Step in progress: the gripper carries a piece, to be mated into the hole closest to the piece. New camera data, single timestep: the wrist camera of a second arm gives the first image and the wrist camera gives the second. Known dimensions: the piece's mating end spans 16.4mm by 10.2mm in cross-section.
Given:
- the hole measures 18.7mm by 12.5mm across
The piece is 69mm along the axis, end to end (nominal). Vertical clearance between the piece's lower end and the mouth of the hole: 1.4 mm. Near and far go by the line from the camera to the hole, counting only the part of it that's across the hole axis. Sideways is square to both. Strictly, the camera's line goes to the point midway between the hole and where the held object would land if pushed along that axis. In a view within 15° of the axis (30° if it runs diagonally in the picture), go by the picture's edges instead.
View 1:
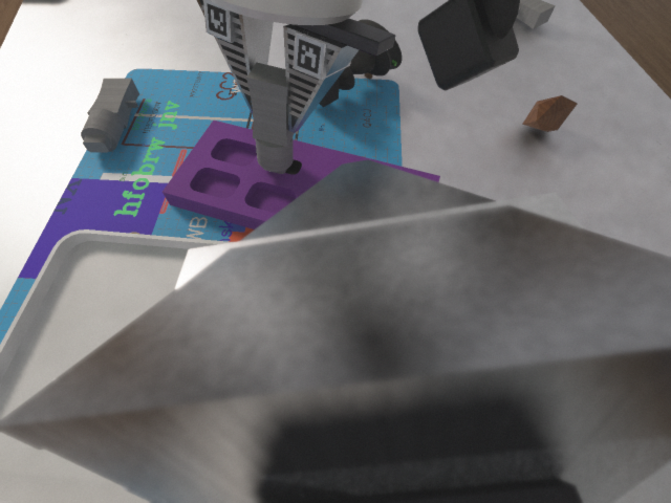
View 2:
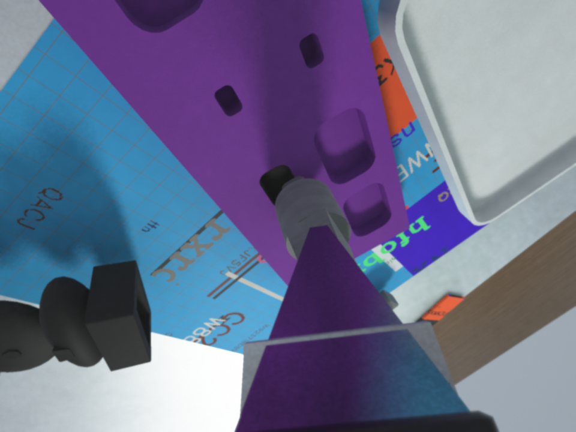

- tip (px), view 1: [275, 167]
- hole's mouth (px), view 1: [287, 165]
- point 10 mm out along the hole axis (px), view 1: [285, 155]
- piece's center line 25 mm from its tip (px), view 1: [274, 138]
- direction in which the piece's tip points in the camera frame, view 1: [-0.10, 0.54, 0.83]
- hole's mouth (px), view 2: [281, 186]
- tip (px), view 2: [299, 193]
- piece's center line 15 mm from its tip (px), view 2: [309, 215]
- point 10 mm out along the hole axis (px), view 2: [288, 201]
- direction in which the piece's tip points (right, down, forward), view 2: [-0.21, -0.62, 0.75]
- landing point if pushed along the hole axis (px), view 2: [298, 191]
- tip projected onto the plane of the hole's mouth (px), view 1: [275, 168]
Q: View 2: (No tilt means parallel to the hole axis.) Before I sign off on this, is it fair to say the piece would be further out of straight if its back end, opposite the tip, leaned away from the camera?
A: No
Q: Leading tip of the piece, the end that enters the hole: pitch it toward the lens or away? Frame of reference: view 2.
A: Toward the lens
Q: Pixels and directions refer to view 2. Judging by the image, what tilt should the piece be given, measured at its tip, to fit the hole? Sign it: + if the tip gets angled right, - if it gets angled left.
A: -4.2°
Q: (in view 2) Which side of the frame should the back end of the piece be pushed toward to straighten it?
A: Right
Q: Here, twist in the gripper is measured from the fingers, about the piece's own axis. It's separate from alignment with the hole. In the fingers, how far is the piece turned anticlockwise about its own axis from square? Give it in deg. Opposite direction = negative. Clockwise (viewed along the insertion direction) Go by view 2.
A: 18.4
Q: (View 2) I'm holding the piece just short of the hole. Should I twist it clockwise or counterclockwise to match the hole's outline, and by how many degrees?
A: Clockwise, 4.3 degrees.
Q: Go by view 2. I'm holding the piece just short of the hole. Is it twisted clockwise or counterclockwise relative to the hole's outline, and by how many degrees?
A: Counterclockwise, 4.3 degrees.
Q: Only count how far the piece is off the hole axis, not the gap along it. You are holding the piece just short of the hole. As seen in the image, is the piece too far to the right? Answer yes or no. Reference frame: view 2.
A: Yes
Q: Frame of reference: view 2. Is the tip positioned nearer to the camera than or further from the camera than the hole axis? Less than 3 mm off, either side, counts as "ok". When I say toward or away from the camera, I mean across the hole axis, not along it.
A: further
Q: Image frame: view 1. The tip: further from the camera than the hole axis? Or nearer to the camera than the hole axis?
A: nearer
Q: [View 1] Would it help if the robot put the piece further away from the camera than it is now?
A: Yes
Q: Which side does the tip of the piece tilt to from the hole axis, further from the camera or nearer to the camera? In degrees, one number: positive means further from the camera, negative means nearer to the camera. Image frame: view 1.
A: -1.5
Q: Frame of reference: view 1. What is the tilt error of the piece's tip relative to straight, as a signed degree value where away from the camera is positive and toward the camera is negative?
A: -1.5°
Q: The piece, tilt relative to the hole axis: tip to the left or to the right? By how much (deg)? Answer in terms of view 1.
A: 5.7 degrees left
